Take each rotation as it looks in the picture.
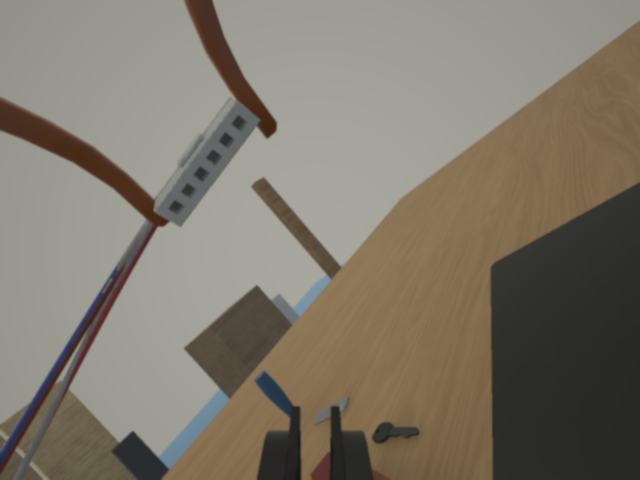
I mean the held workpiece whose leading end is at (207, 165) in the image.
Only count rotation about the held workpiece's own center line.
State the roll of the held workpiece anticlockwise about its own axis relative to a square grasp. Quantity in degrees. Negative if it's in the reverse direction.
+12
